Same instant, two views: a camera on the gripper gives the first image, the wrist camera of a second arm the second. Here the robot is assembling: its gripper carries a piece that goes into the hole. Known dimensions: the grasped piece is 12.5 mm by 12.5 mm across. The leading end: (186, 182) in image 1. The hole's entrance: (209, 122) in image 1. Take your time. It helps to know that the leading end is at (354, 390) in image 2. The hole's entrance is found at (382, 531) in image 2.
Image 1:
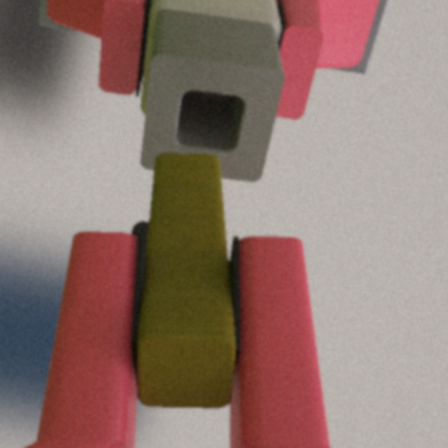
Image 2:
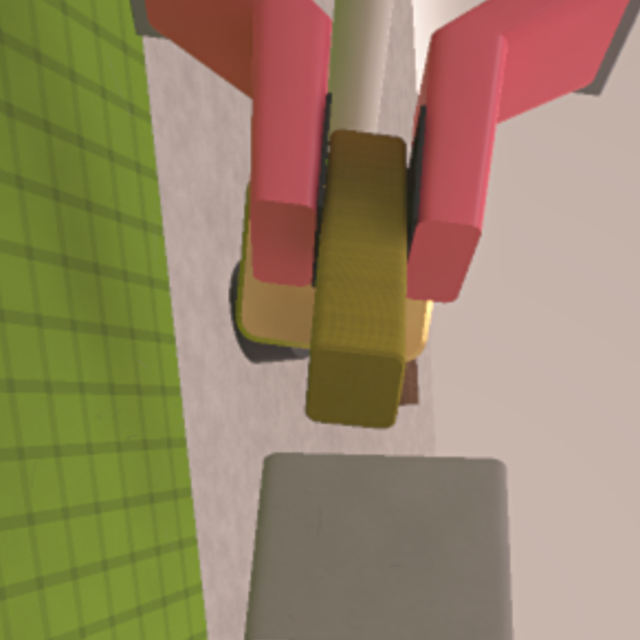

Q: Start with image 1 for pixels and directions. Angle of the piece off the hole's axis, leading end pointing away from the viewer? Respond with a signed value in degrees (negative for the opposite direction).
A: 7

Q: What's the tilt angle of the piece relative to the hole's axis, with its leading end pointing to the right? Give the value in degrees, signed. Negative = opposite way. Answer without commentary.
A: -1

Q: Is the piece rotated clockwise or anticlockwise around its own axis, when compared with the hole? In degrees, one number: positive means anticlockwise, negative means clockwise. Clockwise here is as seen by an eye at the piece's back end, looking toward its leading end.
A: 6

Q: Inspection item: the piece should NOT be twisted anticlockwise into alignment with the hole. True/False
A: True

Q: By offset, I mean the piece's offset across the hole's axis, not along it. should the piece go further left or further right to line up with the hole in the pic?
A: further right

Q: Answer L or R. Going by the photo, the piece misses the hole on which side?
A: L

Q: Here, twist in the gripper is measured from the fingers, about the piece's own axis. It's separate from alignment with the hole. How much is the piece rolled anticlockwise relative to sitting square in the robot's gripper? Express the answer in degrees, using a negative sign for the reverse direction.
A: 0

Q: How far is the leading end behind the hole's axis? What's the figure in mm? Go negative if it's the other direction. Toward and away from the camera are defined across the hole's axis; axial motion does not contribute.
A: 1

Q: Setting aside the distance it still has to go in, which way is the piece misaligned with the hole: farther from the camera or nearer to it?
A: Farther

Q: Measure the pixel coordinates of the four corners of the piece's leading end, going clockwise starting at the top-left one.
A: (156, 153), (218, 155), (215, 209), (156, 208)

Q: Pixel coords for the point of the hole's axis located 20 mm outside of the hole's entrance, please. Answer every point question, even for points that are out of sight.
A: (210, 172)

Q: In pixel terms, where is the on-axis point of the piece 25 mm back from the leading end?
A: (186, 250)

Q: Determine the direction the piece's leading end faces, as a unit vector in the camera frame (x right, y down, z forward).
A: [0.00, -0.53, 0.85]

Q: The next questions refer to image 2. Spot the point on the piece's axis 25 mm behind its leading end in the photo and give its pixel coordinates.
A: (359, 280)

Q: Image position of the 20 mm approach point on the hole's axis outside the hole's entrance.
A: (387, 410)

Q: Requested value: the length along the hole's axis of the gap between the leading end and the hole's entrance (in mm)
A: 21

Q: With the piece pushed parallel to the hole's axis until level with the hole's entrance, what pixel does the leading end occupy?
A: (346, 520)

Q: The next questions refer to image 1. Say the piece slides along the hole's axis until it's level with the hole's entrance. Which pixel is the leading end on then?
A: (187, 127)
